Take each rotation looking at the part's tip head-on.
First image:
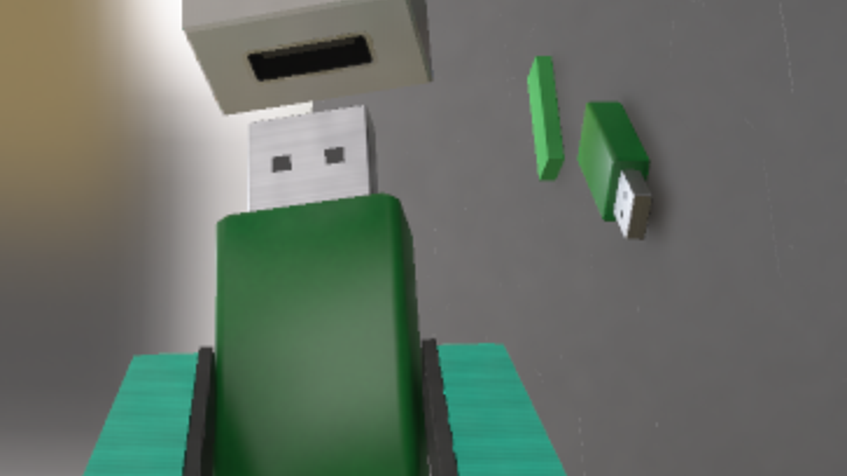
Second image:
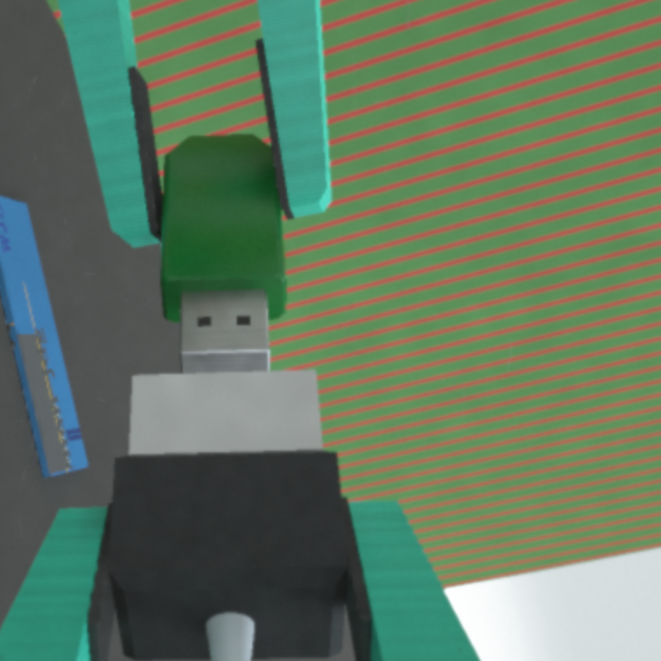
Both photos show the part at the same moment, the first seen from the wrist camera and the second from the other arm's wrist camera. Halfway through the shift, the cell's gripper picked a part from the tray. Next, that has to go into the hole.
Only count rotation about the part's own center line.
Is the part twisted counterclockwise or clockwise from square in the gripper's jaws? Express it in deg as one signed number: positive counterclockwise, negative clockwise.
-11
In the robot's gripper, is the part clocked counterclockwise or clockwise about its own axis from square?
clockwise
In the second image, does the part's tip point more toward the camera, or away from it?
toward
